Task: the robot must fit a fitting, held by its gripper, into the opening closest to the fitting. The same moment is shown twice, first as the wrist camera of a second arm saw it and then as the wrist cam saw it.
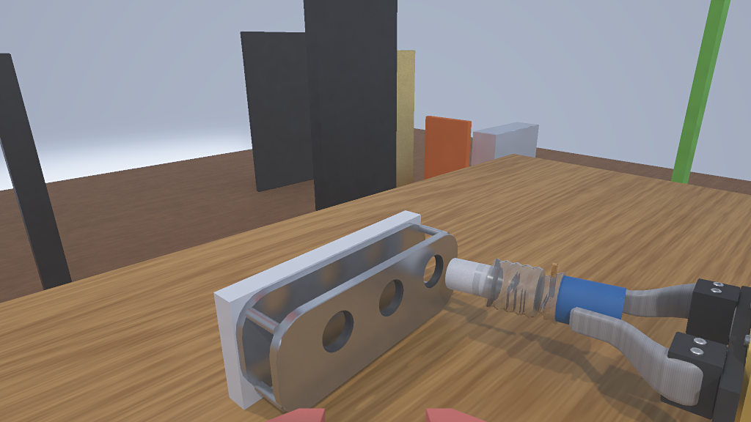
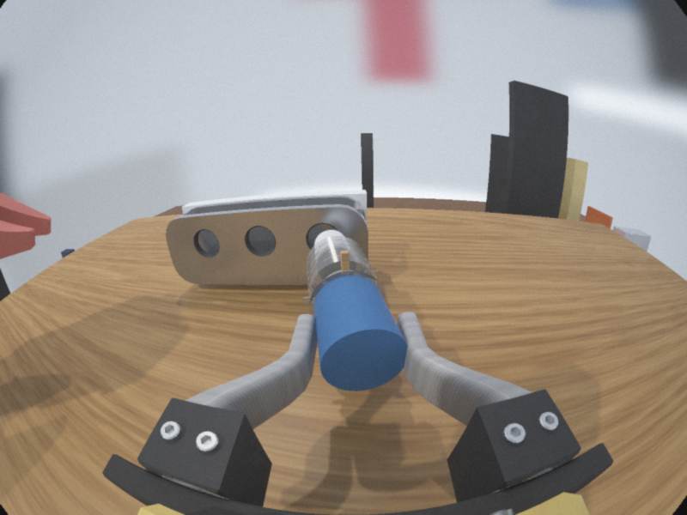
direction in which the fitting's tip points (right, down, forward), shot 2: [-0.14, -0.39, 0.91]
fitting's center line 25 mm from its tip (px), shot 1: [492, 282]
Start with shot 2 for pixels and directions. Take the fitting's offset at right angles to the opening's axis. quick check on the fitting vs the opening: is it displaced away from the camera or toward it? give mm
toward the camera, 1.1 mm
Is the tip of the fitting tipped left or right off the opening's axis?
left
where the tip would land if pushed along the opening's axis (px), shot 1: [438, 268]
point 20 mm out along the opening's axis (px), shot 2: [319, 253]
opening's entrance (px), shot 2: [323, 239]
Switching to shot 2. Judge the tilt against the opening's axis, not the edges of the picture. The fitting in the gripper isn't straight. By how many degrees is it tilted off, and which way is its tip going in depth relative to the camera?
4°, tip away from the camera
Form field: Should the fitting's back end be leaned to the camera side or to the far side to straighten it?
The back end should be leaned 4° to the far side.
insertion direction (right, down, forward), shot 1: [-0.75, -0.22, 0.62]
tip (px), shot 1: [451, 273]
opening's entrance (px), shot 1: [433, 271]
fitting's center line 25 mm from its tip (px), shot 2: [336, 263]
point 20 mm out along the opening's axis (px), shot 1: [463, 282]
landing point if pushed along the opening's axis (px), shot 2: [331, 239]
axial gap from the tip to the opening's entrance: 0.0089 m
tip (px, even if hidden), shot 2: [330, 245]
